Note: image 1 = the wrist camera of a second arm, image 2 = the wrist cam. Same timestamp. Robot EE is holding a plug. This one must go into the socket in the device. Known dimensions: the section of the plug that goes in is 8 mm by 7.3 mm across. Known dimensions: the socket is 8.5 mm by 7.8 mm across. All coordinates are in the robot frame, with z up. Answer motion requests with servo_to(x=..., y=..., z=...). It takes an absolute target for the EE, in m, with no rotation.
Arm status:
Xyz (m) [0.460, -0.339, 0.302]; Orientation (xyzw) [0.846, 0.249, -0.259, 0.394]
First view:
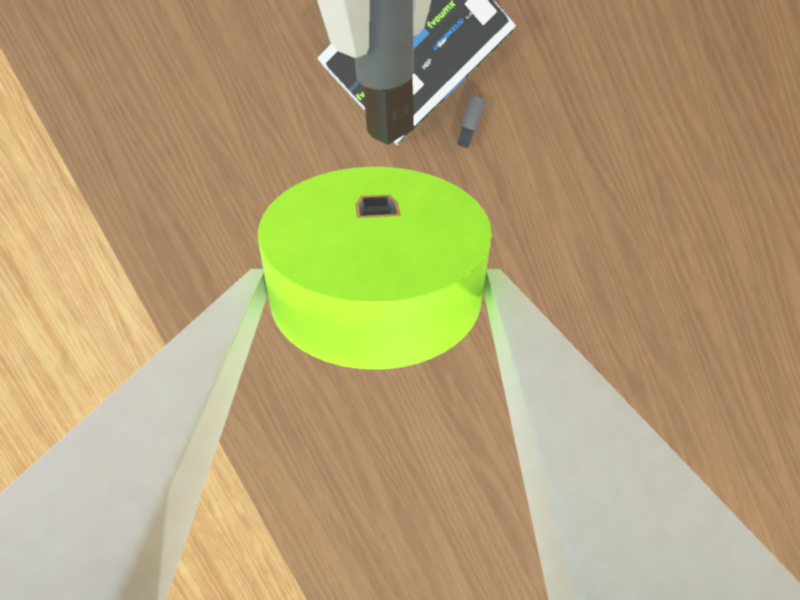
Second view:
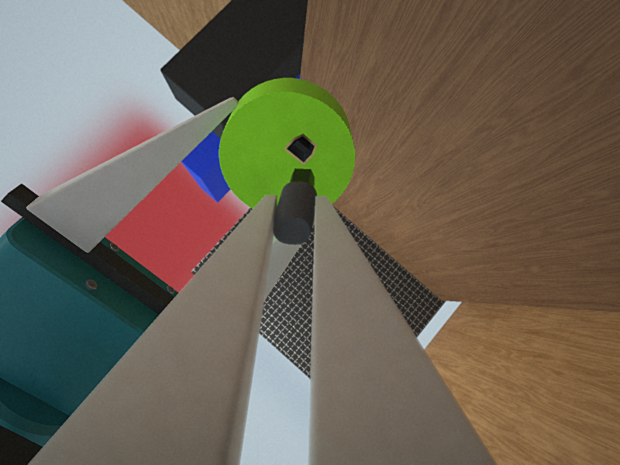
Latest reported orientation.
[0.846, 0.249, -0.259, 0.394]
